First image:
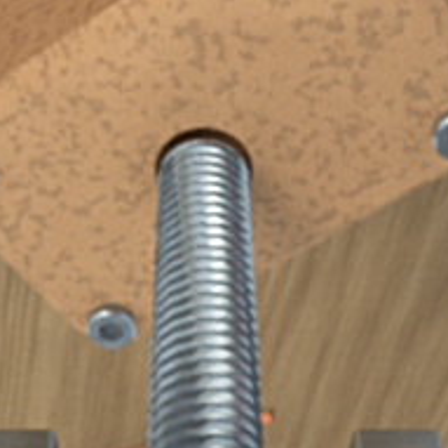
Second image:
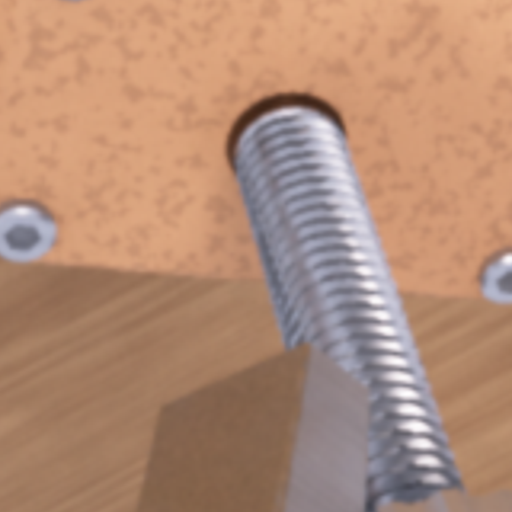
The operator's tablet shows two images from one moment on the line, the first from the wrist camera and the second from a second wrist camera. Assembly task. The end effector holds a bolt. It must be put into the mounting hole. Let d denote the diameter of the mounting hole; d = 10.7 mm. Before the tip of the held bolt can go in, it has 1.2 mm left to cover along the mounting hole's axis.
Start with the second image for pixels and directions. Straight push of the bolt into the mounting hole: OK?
Yes. It's lined up and straight, so guide it straight in.
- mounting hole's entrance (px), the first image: x=203, y=169
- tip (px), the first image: x=203, y=176
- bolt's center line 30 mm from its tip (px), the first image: x=204, y=364
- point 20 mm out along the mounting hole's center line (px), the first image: x=205, y=286
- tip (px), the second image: x=289, y=152
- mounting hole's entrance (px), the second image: x=286, y=143
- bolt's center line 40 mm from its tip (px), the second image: x=389, y=475
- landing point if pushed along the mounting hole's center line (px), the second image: x=286, y=143
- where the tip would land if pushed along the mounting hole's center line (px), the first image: x=203, y=169
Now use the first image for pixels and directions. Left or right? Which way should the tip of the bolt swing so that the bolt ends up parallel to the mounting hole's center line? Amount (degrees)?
0°
